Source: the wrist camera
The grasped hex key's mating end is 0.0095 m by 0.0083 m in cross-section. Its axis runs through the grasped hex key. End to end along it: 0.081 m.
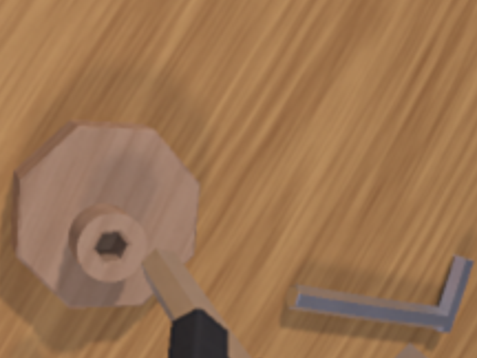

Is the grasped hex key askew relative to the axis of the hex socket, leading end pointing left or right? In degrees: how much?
2° right

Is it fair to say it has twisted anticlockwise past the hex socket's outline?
No

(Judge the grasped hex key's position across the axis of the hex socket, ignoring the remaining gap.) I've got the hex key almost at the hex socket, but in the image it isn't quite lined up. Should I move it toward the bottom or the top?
bottom

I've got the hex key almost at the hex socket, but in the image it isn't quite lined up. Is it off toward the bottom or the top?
top

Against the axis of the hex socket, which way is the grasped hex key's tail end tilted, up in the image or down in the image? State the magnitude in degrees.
9° down

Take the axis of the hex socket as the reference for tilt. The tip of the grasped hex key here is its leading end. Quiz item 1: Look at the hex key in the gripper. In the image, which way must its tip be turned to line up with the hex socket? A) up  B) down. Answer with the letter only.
B

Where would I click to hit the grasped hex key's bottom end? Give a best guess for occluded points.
[159, 264]

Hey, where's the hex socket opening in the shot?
[112, 248]

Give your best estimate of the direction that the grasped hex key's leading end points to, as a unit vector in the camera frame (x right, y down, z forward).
[-0.39, -0.20, 0.90]

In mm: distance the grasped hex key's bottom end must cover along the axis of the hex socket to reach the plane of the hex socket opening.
41.5 mm

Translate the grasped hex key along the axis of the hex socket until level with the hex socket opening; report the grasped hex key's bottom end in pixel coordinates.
[110, 218]

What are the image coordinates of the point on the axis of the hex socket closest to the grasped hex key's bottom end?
[160, 298]
